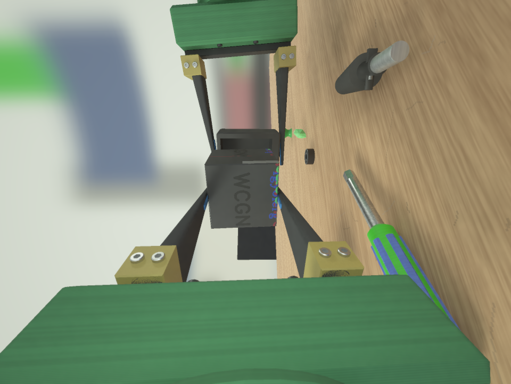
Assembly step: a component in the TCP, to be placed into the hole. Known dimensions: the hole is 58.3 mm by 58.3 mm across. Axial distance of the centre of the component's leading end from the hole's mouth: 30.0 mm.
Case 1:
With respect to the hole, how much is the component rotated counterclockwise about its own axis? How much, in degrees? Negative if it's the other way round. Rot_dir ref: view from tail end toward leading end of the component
1
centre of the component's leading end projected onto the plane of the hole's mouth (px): [242, 167]
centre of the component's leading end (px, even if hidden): [242, 176]
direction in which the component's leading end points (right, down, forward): [-0.07, -0.39, 0.92]
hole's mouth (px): [246, 163]
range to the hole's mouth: 24.6 cm
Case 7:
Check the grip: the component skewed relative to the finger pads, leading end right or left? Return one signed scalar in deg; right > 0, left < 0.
-1
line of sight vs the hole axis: 16°
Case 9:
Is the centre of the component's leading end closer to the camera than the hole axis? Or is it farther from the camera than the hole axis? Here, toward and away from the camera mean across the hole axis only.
farther
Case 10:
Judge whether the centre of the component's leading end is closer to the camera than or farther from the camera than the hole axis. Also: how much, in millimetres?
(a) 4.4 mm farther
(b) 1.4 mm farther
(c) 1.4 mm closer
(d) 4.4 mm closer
a
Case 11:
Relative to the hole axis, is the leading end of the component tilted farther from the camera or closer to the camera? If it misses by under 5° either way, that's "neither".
neither
